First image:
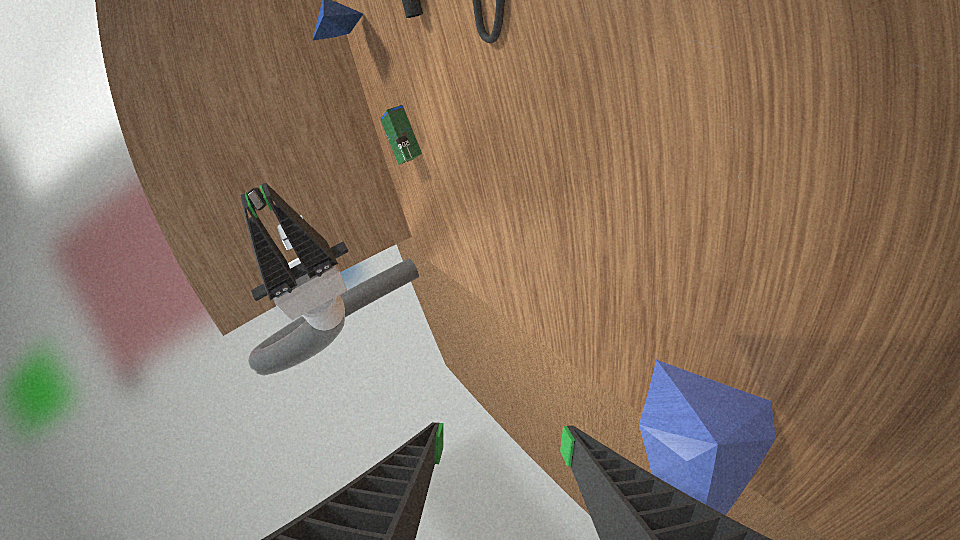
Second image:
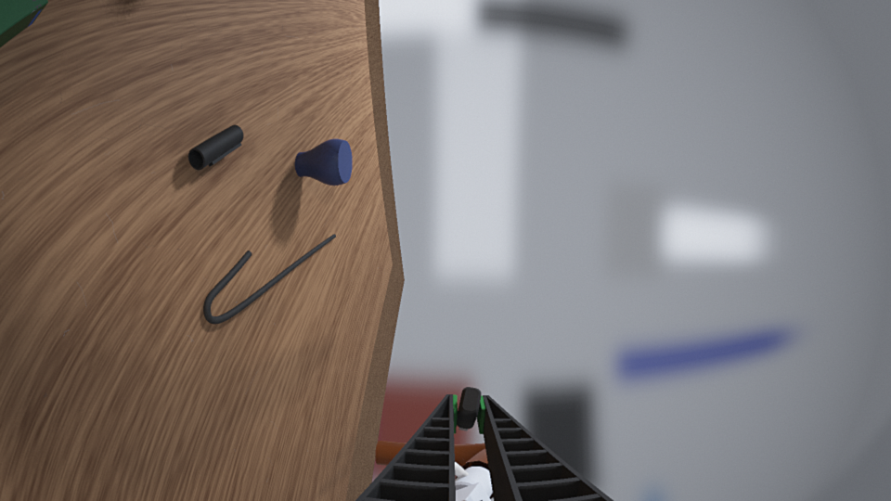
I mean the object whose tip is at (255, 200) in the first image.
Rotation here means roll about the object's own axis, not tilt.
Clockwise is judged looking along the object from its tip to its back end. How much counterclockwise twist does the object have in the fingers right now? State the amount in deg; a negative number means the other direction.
+10
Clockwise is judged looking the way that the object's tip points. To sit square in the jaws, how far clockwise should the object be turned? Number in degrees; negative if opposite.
-10
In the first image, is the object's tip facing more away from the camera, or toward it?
toward
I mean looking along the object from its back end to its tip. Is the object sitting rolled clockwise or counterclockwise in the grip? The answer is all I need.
clockwise
